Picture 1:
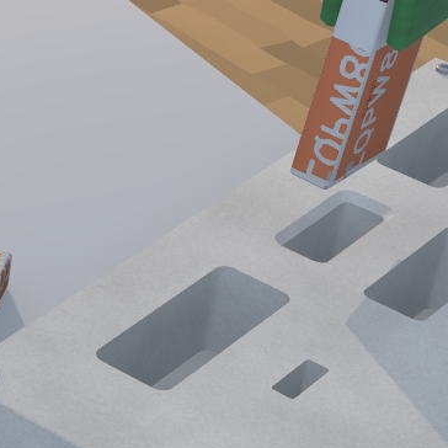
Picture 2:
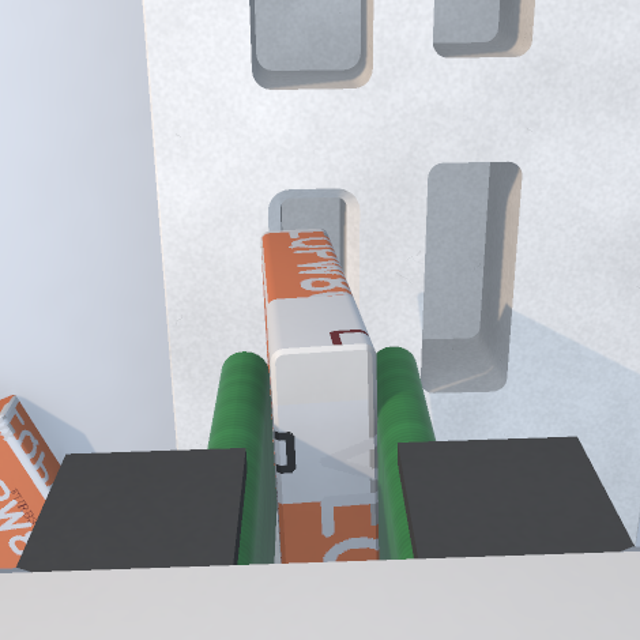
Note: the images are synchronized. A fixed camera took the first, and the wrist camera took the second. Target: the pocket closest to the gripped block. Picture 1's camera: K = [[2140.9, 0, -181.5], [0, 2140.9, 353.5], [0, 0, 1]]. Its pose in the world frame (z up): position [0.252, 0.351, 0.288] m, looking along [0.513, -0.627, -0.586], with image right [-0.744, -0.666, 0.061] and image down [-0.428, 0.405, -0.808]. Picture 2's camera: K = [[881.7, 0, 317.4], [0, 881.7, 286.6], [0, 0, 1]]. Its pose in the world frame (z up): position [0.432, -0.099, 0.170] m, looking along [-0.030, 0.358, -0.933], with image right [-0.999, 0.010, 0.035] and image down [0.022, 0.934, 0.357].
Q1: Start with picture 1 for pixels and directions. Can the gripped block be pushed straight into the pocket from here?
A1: Not yet. Tilt the gripped block's tail end 4° left and 3° towards the camera, pivoting on its tip. Shift the gripped block 2.7 mm right and 1.4 mm towards the camera. Then guide it straight in.

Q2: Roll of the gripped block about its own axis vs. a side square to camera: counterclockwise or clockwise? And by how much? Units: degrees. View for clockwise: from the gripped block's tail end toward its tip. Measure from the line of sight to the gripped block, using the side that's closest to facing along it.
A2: 21° clockwise
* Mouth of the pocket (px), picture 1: (335, 225)
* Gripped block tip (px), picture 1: (337, 163)
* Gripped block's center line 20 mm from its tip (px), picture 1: (363, 84)
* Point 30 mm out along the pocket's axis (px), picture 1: (362, 110)
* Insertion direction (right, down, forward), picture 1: [-0.06, 0.81, 0.59]
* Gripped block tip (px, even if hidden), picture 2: (298, 321)
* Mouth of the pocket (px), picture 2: (314, 286)
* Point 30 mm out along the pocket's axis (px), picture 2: (322, 365)
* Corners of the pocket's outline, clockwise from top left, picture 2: (280, 201), (347, 200), (347, 365), (284, 366)
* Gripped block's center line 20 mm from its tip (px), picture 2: (307, 370)
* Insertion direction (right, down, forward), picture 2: [-0.04, -0.36, 0.93]
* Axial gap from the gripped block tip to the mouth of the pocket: 15.1 mm
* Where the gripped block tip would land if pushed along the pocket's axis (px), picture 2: (296, 285)
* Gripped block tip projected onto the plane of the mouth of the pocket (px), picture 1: (324, 220)
